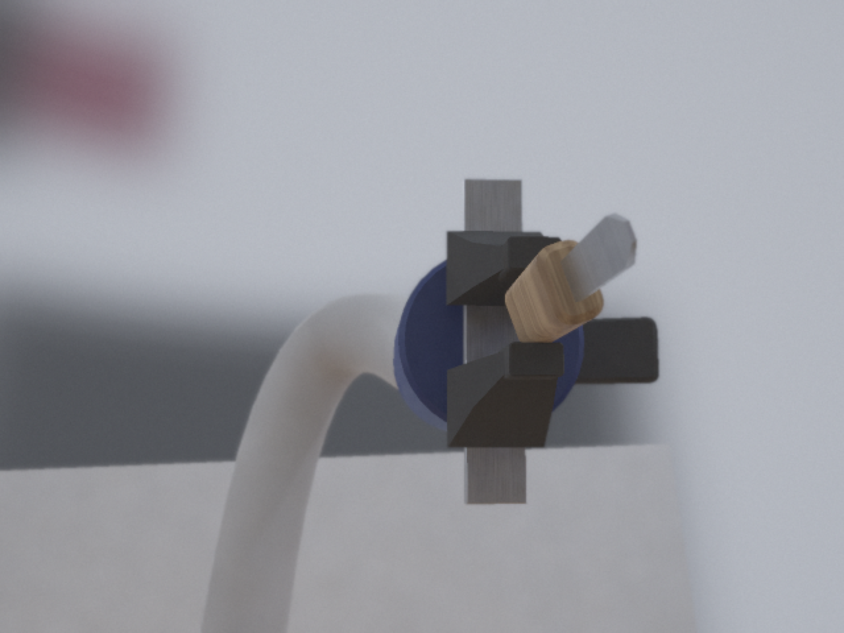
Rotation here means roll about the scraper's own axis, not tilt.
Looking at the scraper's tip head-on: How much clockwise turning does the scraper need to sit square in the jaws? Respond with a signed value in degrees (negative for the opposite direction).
20
